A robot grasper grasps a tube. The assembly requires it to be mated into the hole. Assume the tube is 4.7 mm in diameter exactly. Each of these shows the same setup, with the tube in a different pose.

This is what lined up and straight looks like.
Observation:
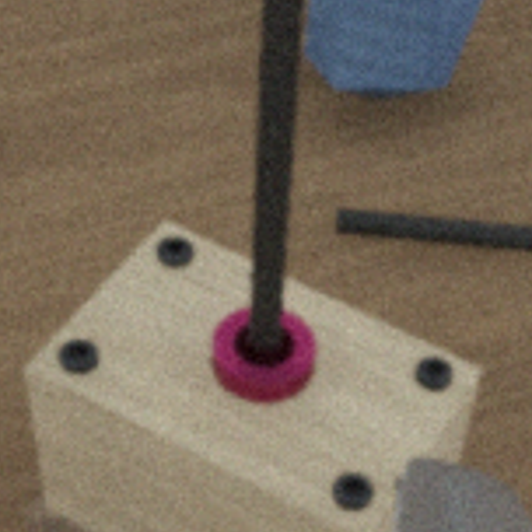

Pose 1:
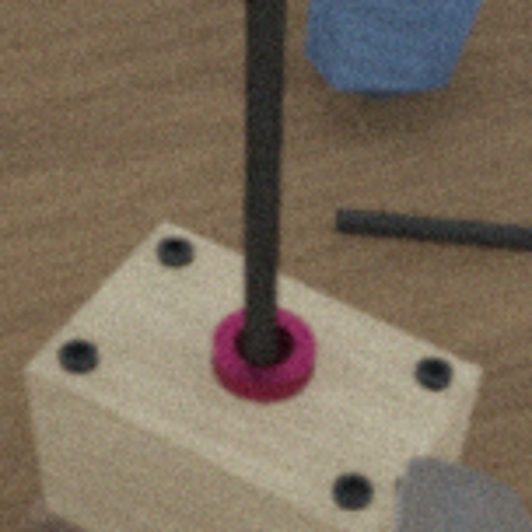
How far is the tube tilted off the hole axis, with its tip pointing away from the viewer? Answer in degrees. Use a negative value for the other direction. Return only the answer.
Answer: -2

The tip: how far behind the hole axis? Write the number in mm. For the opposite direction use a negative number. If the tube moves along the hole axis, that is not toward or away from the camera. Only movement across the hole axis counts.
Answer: -2.4

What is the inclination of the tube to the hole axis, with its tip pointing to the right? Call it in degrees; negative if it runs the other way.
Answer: 1

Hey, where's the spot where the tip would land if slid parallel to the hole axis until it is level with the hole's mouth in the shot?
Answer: [259, 355]

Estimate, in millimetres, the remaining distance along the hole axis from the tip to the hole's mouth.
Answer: 1.2 mm
